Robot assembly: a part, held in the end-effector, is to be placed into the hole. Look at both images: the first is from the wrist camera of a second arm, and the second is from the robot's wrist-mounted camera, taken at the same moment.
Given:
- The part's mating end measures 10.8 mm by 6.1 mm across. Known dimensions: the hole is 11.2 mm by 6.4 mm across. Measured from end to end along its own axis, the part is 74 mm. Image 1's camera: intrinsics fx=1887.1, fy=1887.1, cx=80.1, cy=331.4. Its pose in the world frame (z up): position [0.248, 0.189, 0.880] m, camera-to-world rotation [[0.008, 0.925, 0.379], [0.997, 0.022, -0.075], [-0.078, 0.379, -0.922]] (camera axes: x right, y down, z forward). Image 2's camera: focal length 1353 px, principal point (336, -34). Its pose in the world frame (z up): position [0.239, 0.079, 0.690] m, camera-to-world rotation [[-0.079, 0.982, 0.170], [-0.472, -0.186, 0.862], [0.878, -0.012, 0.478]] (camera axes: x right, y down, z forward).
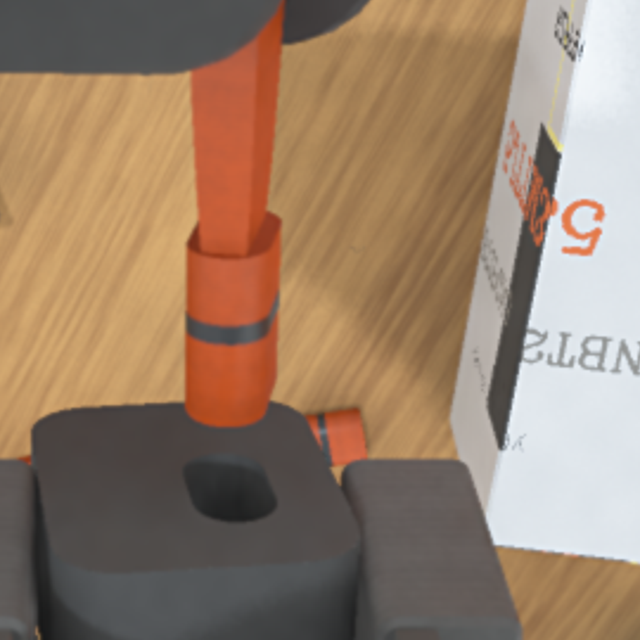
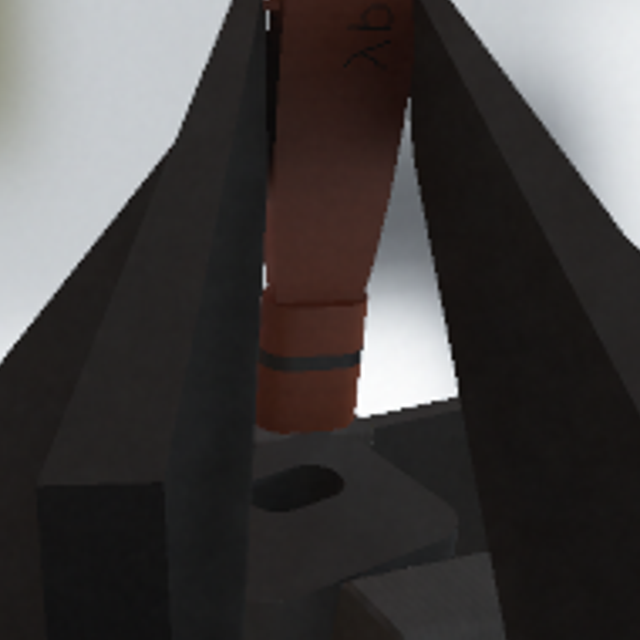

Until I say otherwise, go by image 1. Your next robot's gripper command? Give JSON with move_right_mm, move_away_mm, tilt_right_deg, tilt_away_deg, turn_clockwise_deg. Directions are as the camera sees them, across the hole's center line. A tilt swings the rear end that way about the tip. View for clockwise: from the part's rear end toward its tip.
{"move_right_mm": 0.0, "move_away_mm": 0.1, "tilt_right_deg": 0, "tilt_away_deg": 0, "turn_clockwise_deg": -20}
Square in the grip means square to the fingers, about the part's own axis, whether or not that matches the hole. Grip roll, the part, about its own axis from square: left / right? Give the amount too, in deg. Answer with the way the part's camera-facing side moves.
17° right
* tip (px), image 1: (231, 396)
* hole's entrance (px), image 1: (229, 486)
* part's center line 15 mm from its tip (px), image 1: (235, 207)
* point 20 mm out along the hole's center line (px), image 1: (235, 241)
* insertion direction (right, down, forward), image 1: [0.01, 0.92, 0.40]
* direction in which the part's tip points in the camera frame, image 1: [0.01, 0.92, 0.40]
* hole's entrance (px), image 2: (295, 487)
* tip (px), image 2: (302, 417)
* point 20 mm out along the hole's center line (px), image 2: (313, 301)
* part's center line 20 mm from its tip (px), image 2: (322, 228)
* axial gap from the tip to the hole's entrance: 7.6 mm
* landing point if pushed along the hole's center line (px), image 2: (295, 487)
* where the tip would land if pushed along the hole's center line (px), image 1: (229, 487)
